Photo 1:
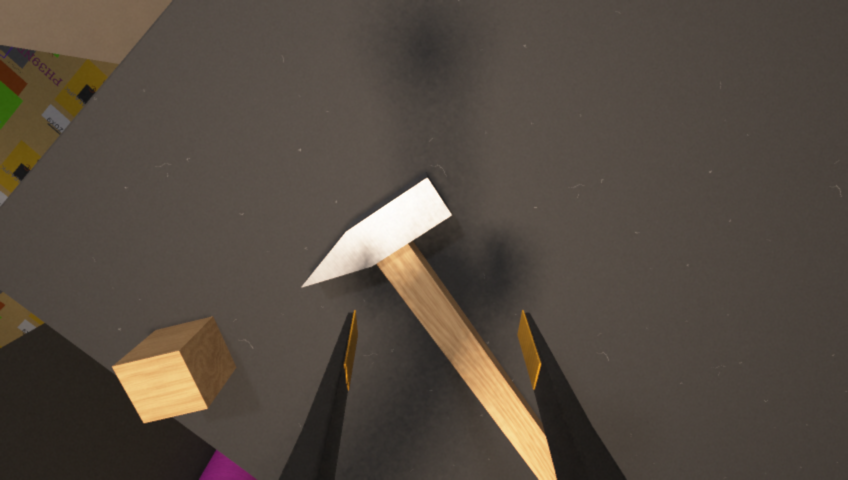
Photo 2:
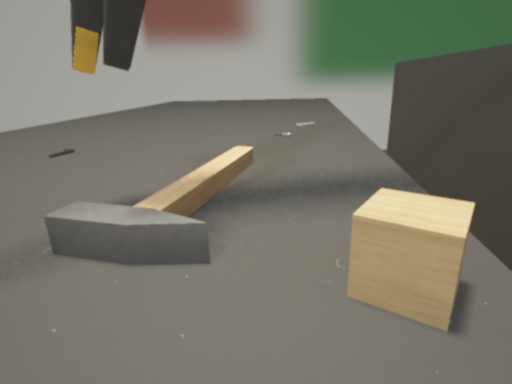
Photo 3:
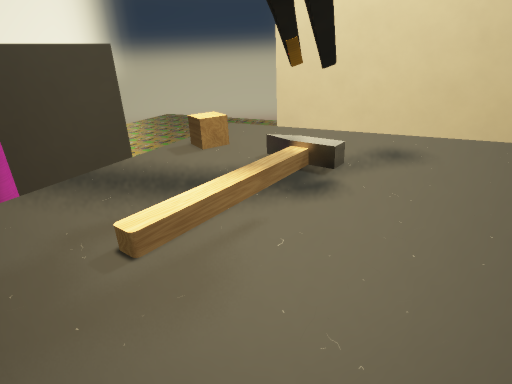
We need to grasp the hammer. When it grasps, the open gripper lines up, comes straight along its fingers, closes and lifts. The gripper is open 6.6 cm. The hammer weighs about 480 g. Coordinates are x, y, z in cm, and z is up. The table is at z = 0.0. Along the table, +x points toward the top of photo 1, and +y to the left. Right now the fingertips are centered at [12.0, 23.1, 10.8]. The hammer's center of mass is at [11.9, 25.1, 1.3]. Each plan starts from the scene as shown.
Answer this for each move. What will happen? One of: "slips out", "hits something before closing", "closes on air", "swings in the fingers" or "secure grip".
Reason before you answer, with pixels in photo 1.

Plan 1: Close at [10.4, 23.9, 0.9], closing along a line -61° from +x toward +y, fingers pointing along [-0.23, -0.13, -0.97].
Open fingertips: [373, 292] and [462, 245]
Their height above the table: 0.9 cm
Way in: clear.
The fingers overlap it by 1.2 cm from their tips.
Width at the pads: 2.4 cm
Once gripped, the pads press on it about 5° from head-on.
Weight: about 480 g
Center of mass: [398, 249]
The pads can hold that.
Answer: secure grip

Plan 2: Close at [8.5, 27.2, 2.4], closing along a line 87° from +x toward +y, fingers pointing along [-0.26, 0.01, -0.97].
Open fingertips: [311, 304] and [417, 309]
Their height above the table: 2.4 cm
Way in: clear.
Between the pads: nothing. They close 0.3 cm short of it.
Answer: closes on air
